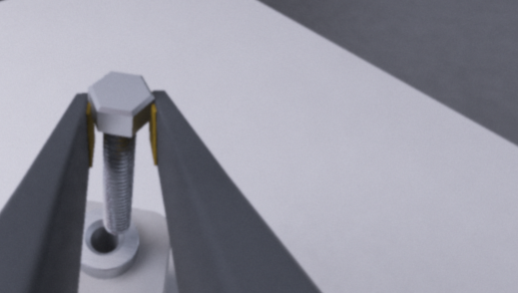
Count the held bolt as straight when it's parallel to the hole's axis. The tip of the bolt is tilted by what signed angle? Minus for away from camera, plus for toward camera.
-3.4°

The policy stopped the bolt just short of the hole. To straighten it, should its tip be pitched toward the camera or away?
Its tip should be pitched toward the camera.

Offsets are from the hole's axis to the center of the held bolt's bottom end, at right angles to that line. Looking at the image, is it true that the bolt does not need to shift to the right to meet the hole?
Yes

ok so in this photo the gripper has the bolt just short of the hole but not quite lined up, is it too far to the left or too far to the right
too far to the right
